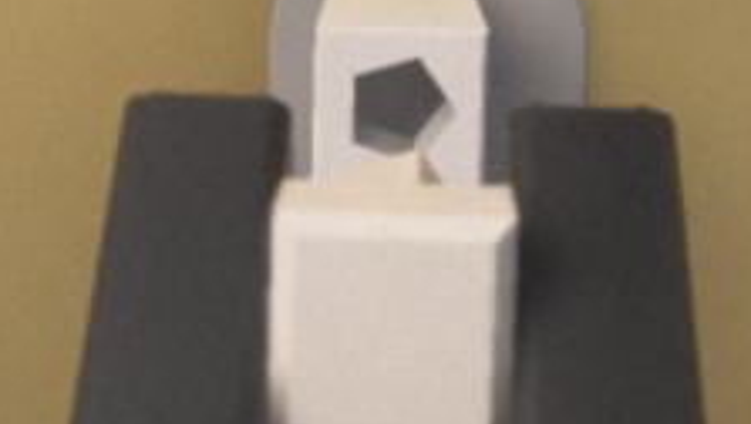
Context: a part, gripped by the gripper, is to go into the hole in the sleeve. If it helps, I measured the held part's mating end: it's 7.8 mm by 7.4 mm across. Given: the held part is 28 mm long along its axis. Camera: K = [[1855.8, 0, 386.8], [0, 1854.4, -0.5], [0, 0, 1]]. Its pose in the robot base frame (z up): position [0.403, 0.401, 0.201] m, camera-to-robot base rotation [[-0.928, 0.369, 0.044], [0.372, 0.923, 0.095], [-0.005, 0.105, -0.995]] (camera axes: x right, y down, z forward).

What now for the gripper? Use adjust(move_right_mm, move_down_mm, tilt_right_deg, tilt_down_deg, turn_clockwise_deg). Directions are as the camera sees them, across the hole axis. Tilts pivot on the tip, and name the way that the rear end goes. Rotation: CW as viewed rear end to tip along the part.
adjust(0.2, 0.2, 1, 0, 0)
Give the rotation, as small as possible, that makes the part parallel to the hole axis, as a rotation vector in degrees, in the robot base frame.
[0, -1, 0]
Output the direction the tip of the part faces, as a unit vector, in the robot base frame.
[-0.01, 0.00, -1.00]
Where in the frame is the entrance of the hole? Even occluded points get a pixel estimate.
(399, 110)
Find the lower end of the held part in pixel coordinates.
(397, 210)
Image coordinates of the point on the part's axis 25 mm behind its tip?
(392, 321)
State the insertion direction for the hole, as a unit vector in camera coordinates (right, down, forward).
[0.01, -0.10, 0.99]
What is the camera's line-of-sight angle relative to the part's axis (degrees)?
12°
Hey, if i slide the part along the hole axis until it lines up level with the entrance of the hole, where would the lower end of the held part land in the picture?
(397, 108)
